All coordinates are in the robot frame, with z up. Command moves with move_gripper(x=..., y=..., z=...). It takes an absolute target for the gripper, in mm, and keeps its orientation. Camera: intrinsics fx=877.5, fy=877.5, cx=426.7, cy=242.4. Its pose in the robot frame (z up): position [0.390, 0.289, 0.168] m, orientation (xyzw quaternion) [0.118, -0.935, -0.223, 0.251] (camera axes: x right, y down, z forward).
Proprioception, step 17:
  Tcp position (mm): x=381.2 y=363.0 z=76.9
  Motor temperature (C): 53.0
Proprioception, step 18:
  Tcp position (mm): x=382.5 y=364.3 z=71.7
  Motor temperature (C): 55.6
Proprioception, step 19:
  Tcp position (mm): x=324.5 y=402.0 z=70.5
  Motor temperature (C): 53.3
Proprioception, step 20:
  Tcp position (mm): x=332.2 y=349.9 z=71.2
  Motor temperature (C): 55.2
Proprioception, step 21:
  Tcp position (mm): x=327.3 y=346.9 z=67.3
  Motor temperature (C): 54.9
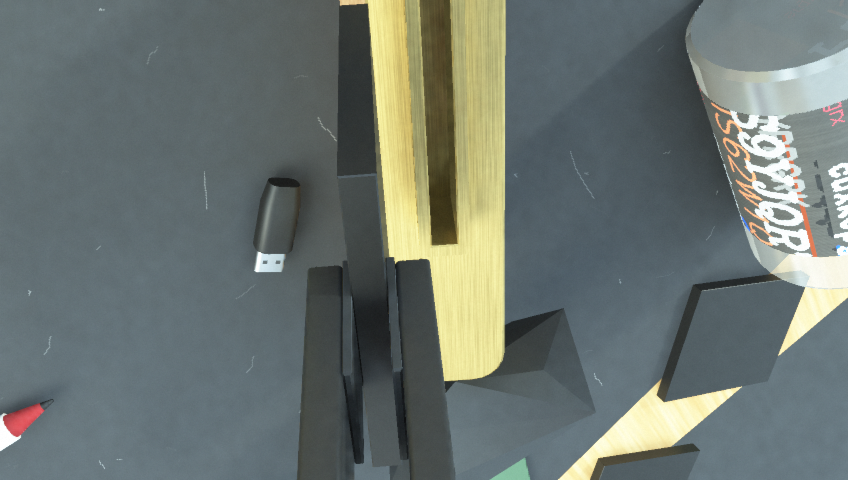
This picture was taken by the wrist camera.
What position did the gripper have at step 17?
x=381.2 y=363.0 z=76.9

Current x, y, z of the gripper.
x=327.3 y=346.9 z=67.3

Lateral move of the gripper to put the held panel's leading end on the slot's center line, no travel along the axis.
move_gripper(x=315.1, y=341.6, z=72.6)
